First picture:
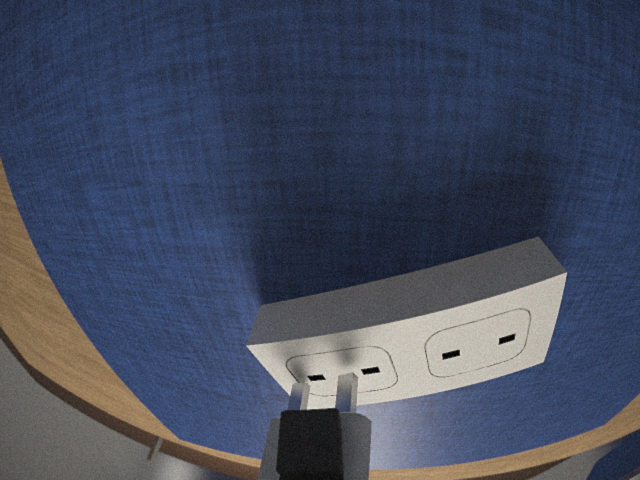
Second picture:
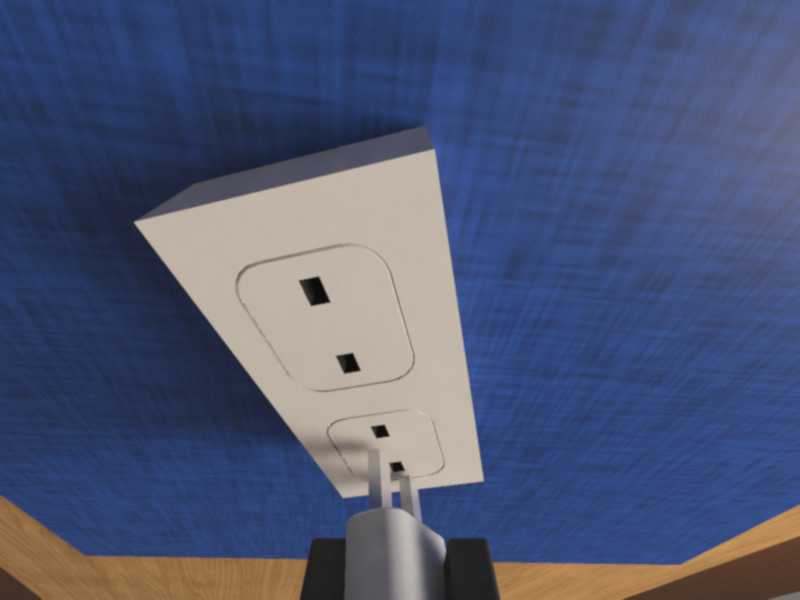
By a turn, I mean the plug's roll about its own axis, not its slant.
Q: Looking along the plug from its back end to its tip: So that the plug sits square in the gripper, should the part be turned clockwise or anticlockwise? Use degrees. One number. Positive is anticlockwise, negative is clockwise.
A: -25
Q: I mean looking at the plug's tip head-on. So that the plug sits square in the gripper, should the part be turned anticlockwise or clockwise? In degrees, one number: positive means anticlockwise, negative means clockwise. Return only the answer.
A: 25
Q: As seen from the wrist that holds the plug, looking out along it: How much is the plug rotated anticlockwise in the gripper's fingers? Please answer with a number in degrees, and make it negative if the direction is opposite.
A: 25
